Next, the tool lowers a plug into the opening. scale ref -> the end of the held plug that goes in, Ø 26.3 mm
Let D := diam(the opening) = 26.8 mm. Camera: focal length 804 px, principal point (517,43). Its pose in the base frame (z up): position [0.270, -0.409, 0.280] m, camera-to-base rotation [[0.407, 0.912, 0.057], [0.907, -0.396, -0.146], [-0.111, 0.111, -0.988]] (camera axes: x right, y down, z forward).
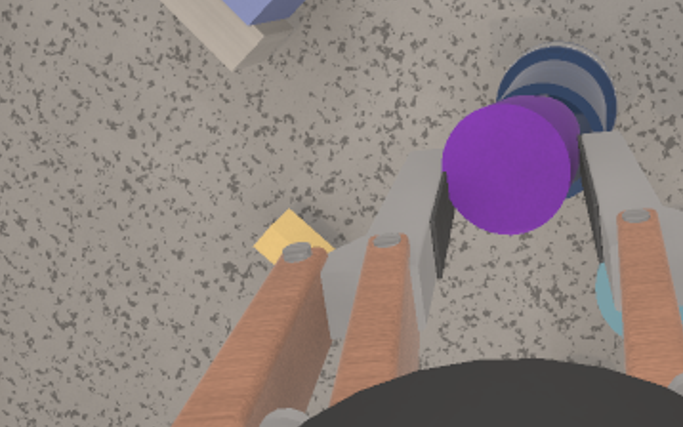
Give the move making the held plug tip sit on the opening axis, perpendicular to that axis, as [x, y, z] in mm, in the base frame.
[2.7, -0.8, 0.0]
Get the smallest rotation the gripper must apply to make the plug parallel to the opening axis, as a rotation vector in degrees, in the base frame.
[-3, 5, 0]
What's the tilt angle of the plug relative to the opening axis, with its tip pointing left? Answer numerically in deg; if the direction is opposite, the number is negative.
-5
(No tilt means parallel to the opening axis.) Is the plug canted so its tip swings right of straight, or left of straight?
Right
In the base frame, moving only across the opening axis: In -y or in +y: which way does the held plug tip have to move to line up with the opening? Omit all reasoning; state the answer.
-y
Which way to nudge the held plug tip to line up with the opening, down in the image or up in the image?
Down
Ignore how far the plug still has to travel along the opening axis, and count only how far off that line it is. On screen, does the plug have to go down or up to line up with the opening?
Down
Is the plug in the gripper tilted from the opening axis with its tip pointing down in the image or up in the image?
Down
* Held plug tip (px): (541,134)
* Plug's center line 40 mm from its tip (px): (510,164)
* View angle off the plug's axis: 14°
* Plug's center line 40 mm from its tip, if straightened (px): (527,175)
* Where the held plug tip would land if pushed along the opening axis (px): (542,133)
